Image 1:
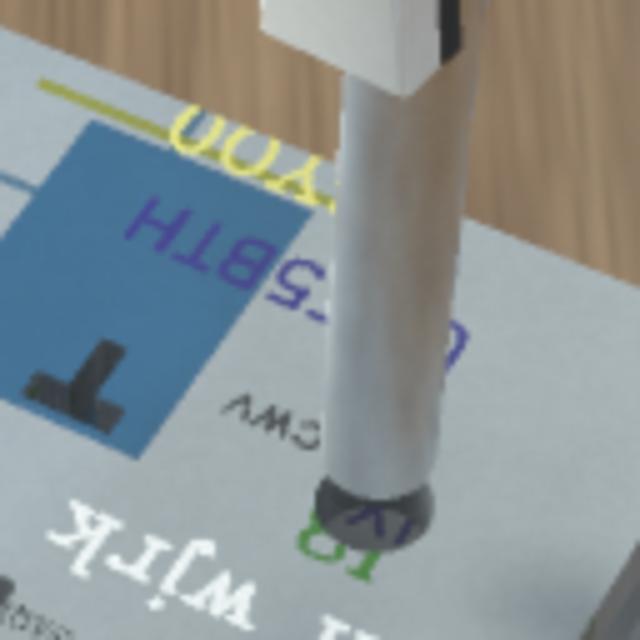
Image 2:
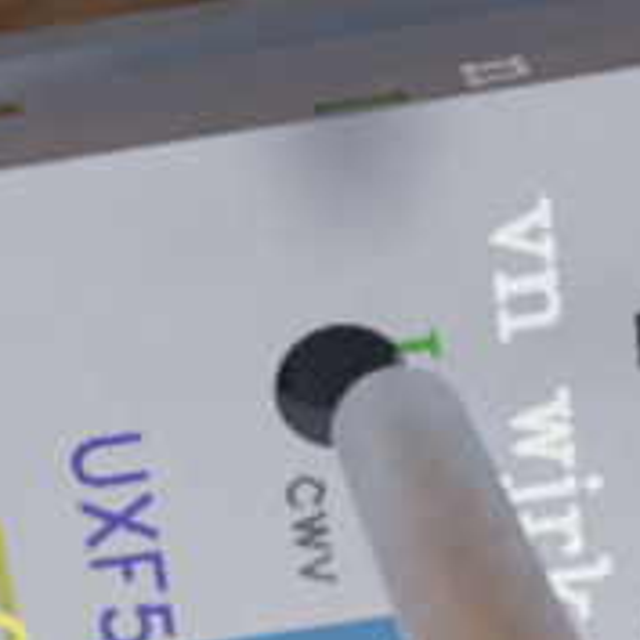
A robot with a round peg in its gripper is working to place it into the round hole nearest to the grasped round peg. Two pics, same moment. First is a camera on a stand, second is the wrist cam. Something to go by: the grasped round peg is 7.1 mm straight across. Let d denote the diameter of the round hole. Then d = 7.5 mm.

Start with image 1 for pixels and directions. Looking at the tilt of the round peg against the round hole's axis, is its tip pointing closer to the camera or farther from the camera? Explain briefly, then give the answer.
If it were straight, the round peg would be seen about 37° from end-on
It's seen about 35° from end-on
Its rear end leans 37 - 35 = 2° closer to the camera, so its tip points farther from the camera
Answer: farther
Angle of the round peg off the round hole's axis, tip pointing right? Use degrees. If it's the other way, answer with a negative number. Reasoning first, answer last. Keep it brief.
Tip at [376, 458]
30 mm back along its center line: [404, 145]
If it were straight, that would be at [394, 128]
The difference has a component of 10.7 px right
At about 18.53 px/mm, that's 10.7 / 18.53 = 0.6 mm
Its rear end leans asin(0.6 / 30) = 1° that way, so its tip points left
Answer: -1
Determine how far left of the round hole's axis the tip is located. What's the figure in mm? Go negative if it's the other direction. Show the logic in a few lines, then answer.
Tip at [376, 458], round hole at [374, 504]
Gap along the axis ≈ 7.8 mm
Pushed straight in, it lands at [372, 534]
Its miss has a component of 0.1 px left
Scale that way ≈ 16.18 px/mm
Offset = 0.1 / 16.18 = 0.0 mm
Answer: 0.0
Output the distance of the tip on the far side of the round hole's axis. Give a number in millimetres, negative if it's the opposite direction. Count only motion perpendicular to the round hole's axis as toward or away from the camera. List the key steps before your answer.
Image 1: tip at [376, 458], round hole at [374, 504]
Image 2: tip at [397, 423], round hole at [342, 386]
Let g be the gap along the axis, d the offset away from image 1's camera, and s the offset to the right in image 1
s ≈ 0.0 mm
In image 1 it looks 2.7 mm out along the axis: 0.59 g + 0.81 d = 2.7
In image 2 it looks 2.2 mm across the axis (right is positive): -0.95 d - 0.3 s = 2.2
Solving: g = 7.8 mm, d = -2.3 mm
Answer: -2.3
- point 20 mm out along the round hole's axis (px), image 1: [385, 301]
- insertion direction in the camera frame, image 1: [0.05, 0.60, 0.80]
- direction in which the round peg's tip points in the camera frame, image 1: [0.04, 0.56, 0.82]
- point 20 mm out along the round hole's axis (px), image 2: [390, 552]
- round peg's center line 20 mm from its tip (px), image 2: [467, 589]
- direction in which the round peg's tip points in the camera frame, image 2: [-0.02, -0.36, 0.93]
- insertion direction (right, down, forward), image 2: [0.00, -0.39, 0.92]
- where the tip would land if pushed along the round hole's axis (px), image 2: [377, 364]
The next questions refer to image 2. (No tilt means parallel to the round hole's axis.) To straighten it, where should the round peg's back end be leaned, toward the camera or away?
It should be leaned away from the camera.
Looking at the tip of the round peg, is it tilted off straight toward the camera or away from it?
Away
